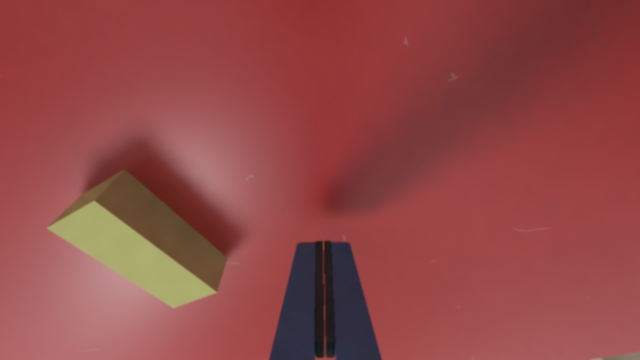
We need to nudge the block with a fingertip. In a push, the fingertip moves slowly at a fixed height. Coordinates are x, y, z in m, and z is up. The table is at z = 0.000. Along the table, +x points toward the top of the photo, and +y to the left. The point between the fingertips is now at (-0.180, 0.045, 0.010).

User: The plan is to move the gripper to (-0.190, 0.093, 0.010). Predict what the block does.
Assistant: It slides, and turns clockwise by about 30° (seen from above).
